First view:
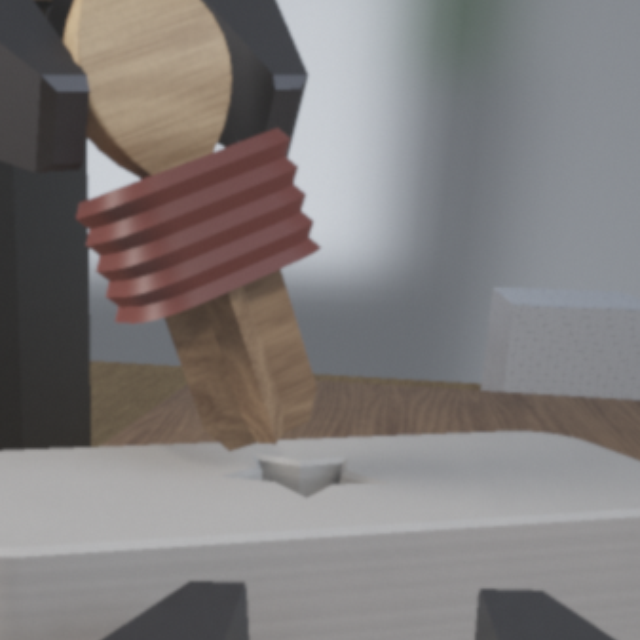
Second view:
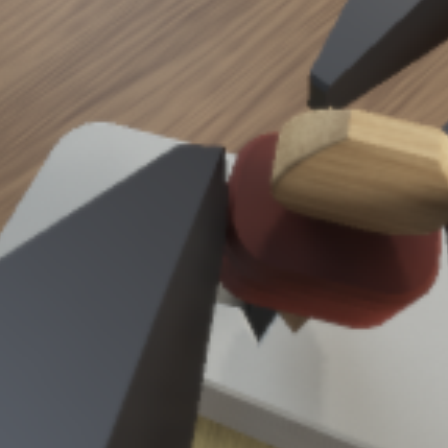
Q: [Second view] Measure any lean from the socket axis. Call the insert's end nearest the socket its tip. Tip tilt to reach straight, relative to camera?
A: 14.7° toward the camera.
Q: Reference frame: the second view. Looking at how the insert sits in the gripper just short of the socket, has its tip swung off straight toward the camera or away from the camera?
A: Its tip has swung 14.7° away from the camera.
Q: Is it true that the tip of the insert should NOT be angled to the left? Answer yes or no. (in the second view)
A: yes
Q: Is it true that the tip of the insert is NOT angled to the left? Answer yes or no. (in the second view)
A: no
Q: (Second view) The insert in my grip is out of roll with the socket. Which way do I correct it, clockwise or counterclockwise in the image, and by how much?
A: Clockwise, by 11.5°.
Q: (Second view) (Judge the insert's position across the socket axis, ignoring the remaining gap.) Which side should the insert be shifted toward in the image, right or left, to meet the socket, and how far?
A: Left, 3 mm
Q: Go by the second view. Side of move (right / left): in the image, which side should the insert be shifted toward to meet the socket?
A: Left
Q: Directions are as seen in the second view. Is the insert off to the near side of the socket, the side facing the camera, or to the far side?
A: near
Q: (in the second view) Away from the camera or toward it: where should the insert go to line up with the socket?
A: Away from it
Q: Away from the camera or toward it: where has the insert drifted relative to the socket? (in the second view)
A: Toward it
